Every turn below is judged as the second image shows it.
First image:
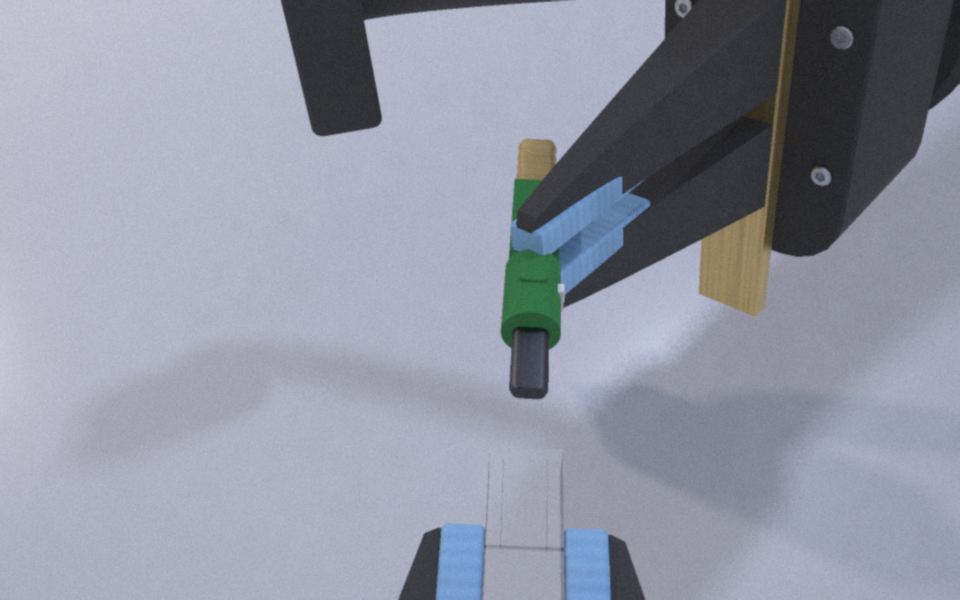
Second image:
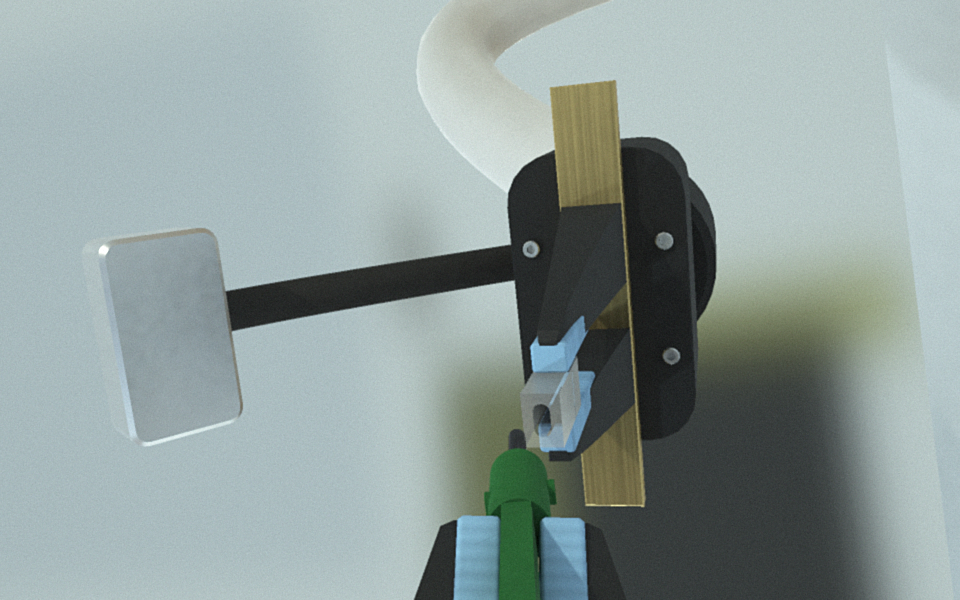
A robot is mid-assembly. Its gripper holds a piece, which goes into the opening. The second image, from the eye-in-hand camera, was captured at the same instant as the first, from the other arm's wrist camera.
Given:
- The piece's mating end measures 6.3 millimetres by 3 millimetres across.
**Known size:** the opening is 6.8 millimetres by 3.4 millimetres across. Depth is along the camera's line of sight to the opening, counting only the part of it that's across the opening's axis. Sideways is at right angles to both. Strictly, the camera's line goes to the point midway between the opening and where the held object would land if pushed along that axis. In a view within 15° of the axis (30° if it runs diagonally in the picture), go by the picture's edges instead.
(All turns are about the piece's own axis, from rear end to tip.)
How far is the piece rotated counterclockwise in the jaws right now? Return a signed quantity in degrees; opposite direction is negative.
8
